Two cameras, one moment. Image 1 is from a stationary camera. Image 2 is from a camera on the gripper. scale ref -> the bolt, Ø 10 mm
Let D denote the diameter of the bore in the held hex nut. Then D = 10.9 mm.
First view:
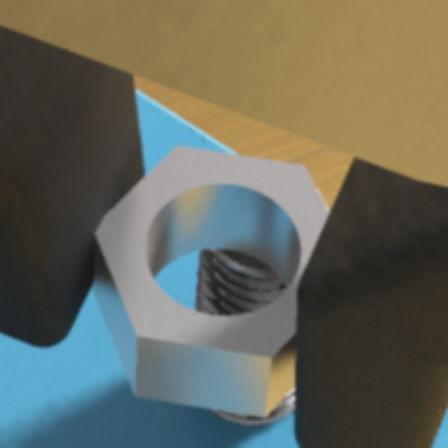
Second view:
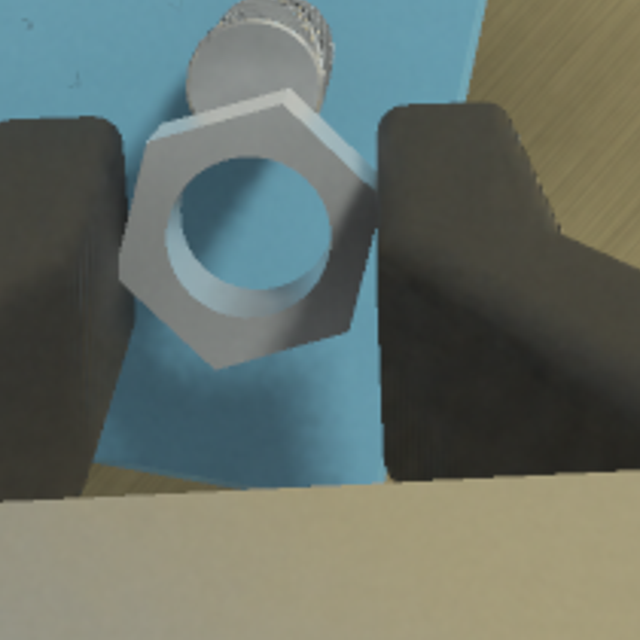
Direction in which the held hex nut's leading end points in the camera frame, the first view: [-0.05, 0.62, 0.78]
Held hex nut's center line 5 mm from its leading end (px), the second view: (252, 227)
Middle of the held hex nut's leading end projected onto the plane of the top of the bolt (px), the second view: (258, 213)
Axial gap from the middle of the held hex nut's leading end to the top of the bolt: 0 mm
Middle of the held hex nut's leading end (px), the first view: (218, 312)
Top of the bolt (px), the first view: (267, 218)
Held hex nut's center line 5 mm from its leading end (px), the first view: (221, 275)

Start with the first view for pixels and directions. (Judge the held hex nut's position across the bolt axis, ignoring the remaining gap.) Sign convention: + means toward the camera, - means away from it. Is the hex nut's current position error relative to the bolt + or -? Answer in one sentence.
The error is +.

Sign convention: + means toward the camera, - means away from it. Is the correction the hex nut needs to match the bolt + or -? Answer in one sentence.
The correction is -.
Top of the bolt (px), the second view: (254, 86)
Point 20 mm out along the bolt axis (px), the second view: (231, 128)
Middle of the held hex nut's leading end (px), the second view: (258, 213)
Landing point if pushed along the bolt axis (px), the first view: (218, 314)
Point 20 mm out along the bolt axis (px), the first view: (284, 58)
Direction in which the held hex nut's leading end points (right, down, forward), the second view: [-0.07, -0.09, 0.99]
